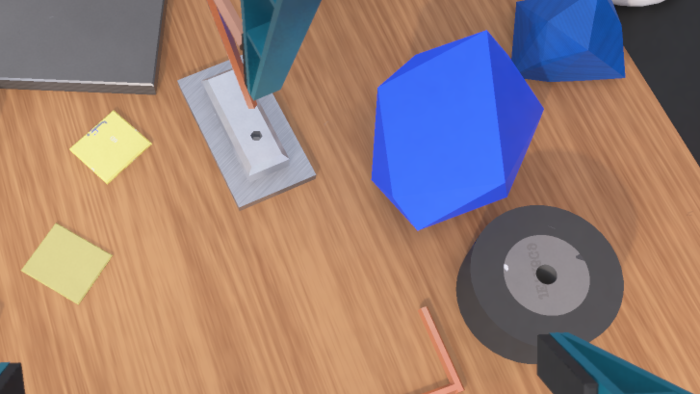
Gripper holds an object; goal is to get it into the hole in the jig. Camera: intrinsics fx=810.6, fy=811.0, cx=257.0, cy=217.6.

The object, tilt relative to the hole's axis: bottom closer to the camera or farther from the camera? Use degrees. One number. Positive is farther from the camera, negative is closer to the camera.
3.7
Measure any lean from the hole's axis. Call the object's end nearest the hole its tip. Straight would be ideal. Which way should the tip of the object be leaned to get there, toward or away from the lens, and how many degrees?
Toward the lens, 3.7°
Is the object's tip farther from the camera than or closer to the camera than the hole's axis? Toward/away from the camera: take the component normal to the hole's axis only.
Closer
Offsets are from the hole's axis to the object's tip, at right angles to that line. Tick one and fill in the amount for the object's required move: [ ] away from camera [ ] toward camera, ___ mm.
Away from camera, 1.6 mm
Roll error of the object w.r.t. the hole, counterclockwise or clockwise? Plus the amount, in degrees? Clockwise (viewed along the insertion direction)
Counterclockwise, 0.7°
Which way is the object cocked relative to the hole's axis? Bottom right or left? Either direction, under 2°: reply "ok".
Right
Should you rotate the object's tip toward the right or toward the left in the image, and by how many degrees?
Toward the left, 8.2°
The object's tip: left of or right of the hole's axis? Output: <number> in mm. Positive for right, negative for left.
-1.0
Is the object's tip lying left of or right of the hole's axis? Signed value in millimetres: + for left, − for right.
1.0
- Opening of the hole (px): (256, 135)
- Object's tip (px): (252, 104)
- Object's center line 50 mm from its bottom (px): (219, 17)
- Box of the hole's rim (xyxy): [250, 130, 262, 140]
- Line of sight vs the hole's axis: 28.3°
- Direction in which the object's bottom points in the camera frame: [0.16, 0.31, 0.94]
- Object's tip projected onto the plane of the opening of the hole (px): (253, 140)
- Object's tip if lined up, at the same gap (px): (254, 100)
